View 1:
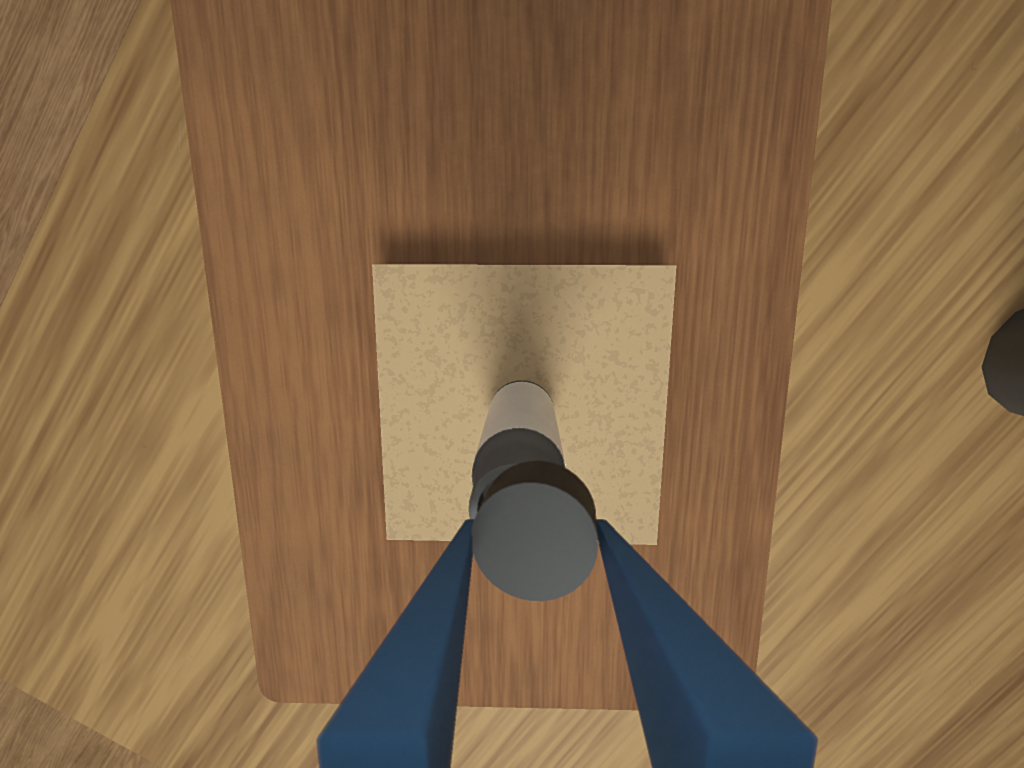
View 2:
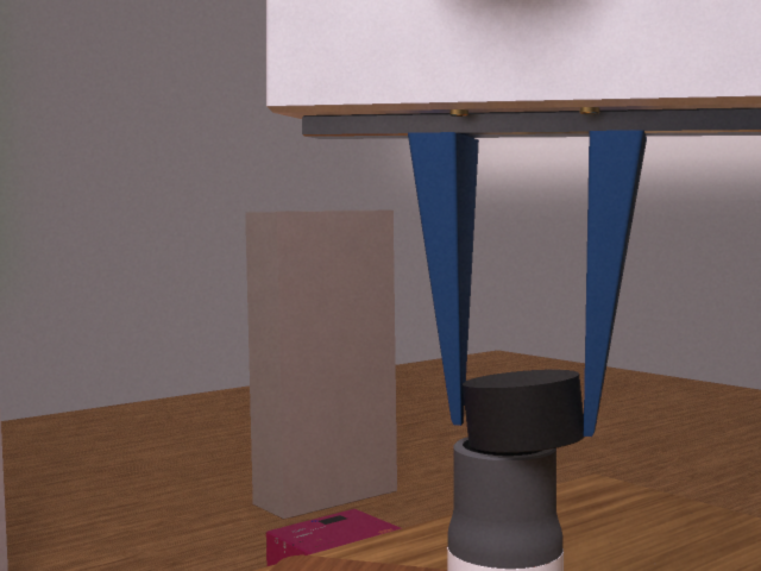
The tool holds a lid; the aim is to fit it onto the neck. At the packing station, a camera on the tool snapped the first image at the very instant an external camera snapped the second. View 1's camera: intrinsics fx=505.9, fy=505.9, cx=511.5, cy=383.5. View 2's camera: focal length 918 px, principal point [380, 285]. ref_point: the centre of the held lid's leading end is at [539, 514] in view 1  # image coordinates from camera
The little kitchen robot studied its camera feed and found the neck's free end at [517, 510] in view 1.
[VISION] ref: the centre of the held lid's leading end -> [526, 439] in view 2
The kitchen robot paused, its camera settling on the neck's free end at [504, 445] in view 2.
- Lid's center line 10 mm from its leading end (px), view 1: [536, 529]
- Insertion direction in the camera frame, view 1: [0.03, -0.21, 0.98]
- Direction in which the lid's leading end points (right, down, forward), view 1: [0.14, -0.18, 0.97]
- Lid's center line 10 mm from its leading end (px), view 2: [523, 404]
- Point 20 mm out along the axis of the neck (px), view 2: [504, 375]
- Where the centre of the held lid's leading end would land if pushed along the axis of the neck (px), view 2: [526, 446]
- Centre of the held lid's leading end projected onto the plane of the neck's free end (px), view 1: [538, 511]

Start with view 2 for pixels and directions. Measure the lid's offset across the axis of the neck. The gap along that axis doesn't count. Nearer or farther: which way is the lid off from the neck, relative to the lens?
Nearer

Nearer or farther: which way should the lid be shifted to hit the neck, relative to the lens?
Farther

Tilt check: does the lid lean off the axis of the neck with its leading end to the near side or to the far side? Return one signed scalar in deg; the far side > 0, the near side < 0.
-3

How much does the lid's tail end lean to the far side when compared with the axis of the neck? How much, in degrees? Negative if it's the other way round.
3

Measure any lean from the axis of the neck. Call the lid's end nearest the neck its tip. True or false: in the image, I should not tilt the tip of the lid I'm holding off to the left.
False

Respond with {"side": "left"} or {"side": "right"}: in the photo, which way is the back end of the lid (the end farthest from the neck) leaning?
{"side": "left"}

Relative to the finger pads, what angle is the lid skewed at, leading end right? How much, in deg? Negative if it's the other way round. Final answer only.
8
